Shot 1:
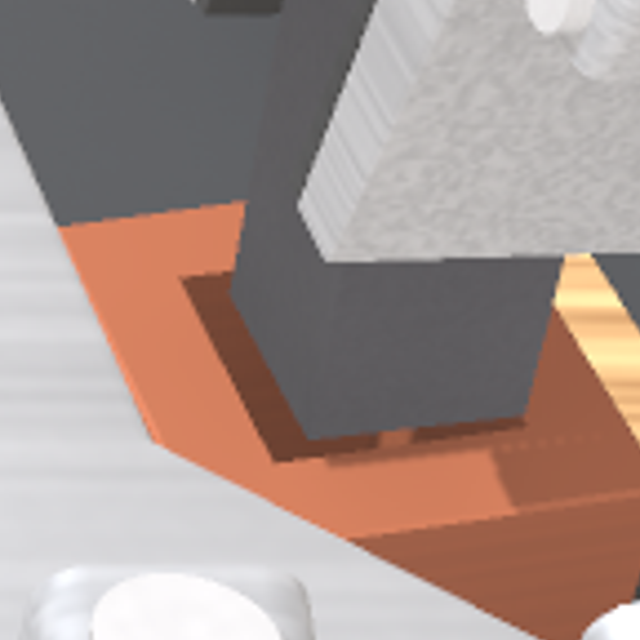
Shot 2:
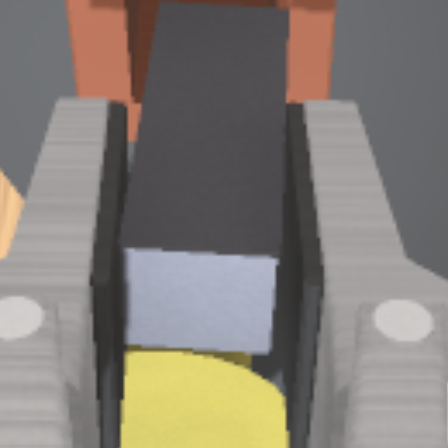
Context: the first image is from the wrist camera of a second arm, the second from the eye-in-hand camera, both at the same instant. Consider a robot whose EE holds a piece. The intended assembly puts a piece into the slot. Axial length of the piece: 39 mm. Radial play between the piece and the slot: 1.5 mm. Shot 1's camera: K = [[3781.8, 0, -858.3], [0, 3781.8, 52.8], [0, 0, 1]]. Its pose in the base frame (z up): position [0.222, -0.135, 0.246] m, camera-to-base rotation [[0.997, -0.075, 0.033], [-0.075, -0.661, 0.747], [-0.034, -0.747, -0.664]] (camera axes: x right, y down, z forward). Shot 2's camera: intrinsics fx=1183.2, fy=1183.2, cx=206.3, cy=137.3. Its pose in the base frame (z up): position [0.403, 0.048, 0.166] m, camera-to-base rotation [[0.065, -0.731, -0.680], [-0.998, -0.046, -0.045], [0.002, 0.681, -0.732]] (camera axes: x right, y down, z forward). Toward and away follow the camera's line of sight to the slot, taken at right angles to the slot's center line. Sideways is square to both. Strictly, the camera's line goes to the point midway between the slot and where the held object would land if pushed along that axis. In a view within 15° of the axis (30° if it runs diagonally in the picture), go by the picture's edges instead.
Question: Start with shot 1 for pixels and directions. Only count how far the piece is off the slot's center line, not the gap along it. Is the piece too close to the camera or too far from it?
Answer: Too close
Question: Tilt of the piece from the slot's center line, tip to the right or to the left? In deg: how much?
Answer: 2° right
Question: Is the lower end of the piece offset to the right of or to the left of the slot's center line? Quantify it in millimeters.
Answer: 1.6 mm right
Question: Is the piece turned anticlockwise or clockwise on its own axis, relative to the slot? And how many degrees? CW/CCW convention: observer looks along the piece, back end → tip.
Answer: 2° clockwise
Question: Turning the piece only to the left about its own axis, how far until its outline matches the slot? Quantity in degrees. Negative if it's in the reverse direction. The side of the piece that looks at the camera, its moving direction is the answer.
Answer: -2
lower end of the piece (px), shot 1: (373, 357)
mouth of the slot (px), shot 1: (349, 351)
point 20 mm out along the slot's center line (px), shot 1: (402, 141)
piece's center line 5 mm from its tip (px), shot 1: (385, 302)
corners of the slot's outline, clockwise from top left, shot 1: (178, 278), (420, 244), (527, 427), (273, 463)
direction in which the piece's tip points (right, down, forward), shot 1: [0.04, 0.79, 0.61]
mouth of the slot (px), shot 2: (202, 46)
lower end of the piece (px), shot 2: (223, 54)
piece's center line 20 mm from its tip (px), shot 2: (211, 169)
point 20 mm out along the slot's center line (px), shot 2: (201, 160)
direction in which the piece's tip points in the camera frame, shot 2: [0.07, -0.67, 0.74]
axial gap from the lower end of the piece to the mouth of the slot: 1.9 mm
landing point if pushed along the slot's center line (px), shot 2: (222, 44)
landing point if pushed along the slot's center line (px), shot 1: (368, 376)
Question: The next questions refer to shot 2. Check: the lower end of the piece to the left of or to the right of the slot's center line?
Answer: right
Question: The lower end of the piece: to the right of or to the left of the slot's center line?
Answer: right
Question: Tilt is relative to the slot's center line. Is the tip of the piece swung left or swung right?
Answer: It's swung right.
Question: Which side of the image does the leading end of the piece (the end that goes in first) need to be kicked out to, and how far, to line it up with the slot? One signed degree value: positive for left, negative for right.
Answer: 4°
